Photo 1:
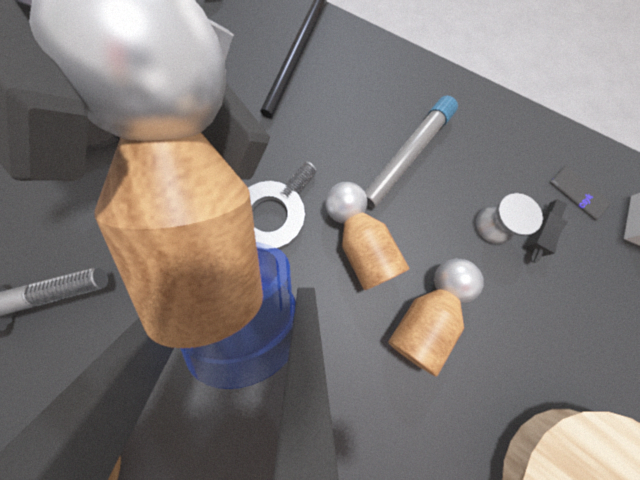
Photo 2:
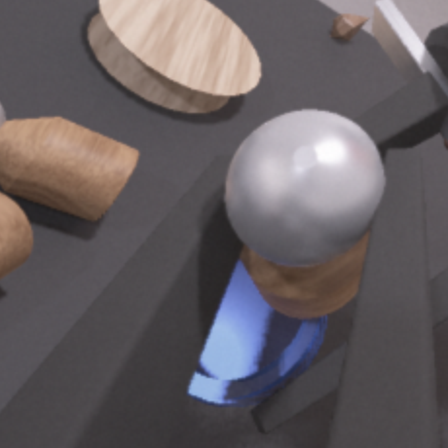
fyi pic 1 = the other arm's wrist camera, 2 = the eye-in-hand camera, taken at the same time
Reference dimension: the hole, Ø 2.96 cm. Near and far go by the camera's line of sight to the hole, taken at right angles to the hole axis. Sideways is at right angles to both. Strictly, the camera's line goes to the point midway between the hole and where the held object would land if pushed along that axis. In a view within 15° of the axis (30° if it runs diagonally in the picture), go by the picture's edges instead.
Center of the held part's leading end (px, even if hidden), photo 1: (207, 303)
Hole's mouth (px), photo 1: (230, 270)
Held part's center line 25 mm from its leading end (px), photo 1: (182, 209)
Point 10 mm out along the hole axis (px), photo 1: (225, 243)
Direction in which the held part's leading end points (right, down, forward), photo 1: [-0.01, 0.87, 0.49]
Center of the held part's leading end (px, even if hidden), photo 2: (313, 255)
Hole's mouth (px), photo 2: (239, 303)
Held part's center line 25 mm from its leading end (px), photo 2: (311, 227)
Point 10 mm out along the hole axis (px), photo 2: (234, 296)
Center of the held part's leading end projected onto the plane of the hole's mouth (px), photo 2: (313, 258)
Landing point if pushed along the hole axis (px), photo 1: (210, 313)

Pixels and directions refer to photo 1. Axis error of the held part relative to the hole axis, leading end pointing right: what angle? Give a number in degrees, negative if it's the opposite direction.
-0.5

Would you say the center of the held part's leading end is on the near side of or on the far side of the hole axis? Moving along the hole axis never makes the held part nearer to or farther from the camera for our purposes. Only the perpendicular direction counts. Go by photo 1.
Near side

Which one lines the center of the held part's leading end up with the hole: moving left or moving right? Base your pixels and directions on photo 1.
Right

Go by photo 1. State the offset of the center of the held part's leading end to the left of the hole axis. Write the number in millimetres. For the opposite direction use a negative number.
7.8
